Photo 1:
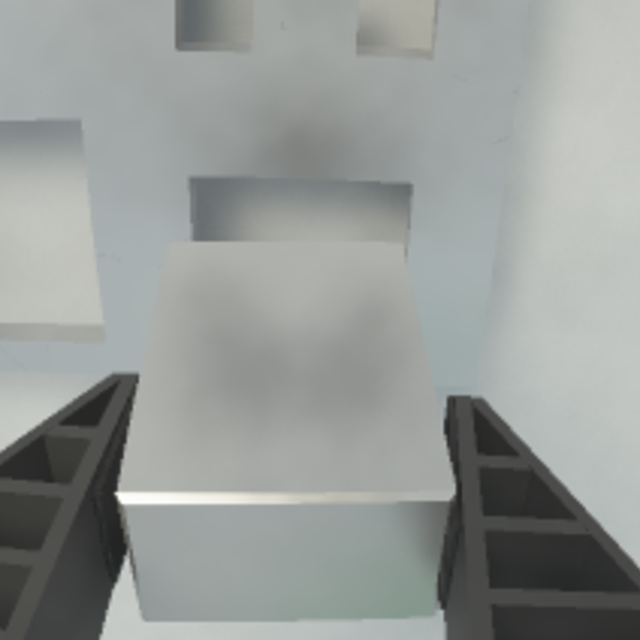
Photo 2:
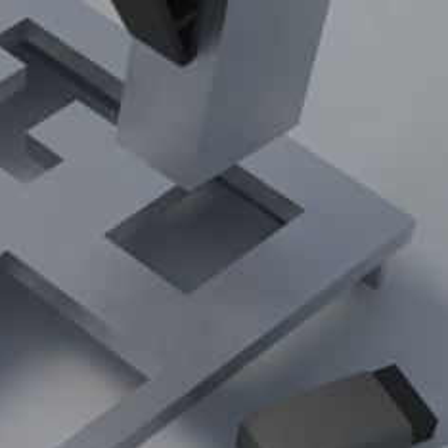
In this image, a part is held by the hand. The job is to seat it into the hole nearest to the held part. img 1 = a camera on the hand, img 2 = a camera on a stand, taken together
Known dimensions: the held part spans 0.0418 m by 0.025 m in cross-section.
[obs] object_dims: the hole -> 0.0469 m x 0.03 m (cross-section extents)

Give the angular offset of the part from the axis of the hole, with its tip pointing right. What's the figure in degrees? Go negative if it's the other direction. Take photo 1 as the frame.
-4
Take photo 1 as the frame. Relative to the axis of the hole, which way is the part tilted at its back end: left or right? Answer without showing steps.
right
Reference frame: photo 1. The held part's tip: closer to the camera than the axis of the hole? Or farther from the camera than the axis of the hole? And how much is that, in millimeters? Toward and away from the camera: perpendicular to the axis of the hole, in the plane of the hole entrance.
3.0 mm closer
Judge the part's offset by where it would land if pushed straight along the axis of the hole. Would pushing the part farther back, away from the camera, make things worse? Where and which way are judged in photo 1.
No
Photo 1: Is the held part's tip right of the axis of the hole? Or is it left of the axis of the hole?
left
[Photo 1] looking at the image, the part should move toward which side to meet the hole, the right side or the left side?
the right side
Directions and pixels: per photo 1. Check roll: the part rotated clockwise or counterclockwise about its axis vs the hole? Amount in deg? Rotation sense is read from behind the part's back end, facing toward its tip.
0°
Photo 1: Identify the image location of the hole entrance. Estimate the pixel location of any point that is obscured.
(299, 242)
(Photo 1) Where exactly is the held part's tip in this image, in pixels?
(285, 298)
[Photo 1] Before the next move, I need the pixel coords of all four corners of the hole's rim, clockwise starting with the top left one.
(188, 176), (413, 183), (403, 305), (195, 298)
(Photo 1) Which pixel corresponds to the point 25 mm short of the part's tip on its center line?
(285, 378)
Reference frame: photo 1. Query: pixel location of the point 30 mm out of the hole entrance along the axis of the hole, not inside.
(290, 317)
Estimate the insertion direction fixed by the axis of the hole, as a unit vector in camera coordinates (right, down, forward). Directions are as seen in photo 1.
[-0.03, -0.62, 0.79]
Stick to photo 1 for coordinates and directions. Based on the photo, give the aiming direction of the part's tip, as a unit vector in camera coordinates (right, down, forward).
[-0.09, -0.62, 0.78]
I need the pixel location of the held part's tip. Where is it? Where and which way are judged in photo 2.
(206, 136)
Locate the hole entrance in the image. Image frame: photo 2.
(205, 222)
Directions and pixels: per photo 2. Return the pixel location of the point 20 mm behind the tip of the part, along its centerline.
(220, 70)
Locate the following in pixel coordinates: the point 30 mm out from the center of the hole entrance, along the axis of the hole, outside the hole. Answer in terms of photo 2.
(219, 134)
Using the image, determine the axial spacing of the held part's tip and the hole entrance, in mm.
28.2
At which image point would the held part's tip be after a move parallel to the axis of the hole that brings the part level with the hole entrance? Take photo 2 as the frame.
(193, 218)
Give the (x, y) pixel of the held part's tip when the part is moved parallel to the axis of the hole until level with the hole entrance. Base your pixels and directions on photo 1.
(294, 229)
